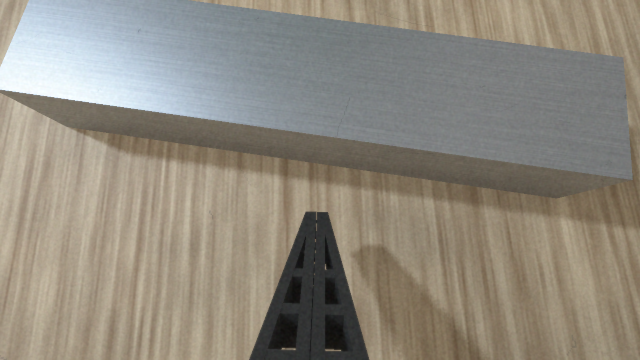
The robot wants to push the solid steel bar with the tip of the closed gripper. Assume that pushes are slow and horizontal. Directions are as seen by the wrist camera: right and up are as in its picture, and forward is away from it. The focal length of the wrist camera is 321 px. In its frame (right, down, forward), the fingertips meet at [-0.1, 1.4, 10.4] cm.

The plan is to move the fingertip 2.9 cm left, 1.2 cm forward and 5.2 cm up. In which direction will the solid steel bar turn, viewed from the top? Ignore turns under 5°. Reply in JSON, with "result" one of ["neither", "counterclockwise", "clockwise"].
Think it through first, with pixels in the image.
The push goes from [316, 221] to [237, 74].
In the image, it goes mostly up.
The center of mass is at [313, 96]. Projected to the push's height, it's at [312, 89].
The push's line passes left of the center of mass.
Pushing up, left of the center of mass, turns it clockwise.
Answer: {"result": "clockwise"}

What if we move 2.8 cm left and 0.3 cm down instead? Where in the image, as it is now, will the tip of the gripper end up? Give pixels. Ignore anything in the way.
[229, 230]

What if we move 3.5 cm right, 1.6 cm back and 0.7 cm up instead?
[444, 204]
